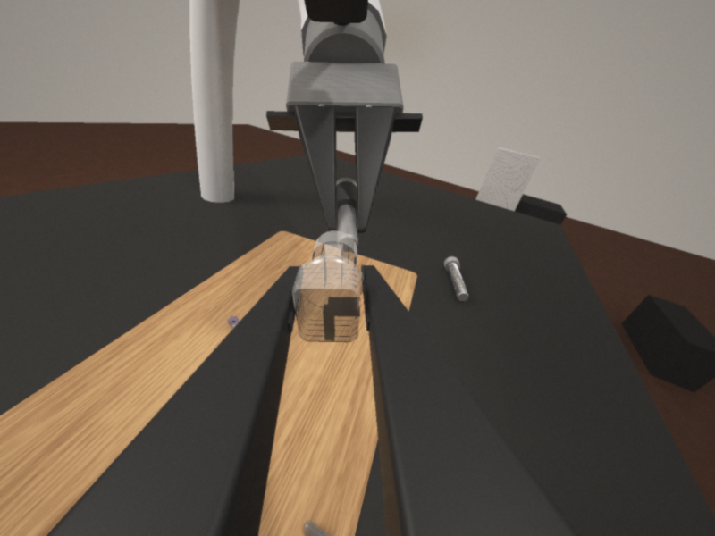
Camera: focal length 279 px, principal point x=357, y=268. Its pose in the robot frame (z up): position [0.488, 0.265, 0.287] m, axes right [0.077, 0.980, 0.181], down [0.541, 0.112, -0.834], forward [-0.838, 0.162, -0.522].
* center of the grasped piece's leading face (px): x=335, y=249
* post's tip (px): x=347, y=244
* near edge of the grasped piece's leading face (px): x=335, y=230
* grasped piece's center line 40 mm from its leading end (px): x=328, y=308
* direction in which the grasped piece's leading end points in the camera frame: [0.00, -0.58, 0.81]
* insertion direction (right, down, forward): [-0.04, -0.59, 0.81]
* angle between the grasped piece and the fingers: 2.9°
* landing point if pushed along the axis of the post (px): x=336, y=226
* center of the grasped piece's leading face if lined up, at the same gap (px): x=348, y=268

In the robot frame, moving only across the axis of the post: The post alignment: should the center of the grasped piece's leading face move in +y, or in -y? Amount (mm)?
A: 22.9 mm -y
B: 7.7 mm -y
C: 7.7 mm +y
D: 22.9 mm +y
C

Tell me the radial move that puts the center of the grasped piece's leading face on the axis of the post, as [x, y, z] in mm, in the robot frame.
[-0.5, 7.7, -10.2]

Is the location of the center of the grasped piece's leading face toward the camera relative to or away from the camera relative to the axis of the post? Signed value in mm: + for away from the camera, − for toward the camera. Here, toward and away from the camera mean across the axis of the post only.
-11.2

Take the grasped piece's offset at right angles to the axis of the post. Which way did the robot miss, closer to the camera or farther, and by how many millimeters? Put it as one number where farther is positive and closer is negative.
-11.2 mm

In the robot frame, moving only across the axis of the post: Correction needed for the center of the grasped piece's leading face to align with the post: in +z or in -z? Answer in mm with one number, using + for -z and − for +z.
10.2
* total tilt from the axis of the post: 2.9°
